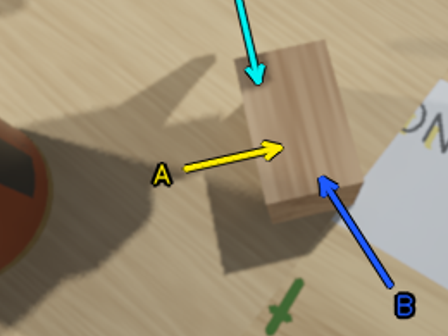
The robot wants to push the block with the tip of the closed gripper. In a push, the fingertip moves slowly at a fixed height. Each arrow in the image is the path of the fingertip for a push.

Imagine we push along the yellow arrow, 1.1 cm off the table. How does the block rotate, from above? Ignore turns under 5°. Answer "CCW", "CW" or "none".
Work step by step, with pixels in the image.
The push goes from (186, 168) to (279, 147).
In the image, it goes mostly right.
The center of mass is at (297, 136). Projected to the push's height, it's at (297, 143).
The push's line passes through the center of mass.
Pushing right, through the center of mass, slides it with almost no turn.
Answer: none
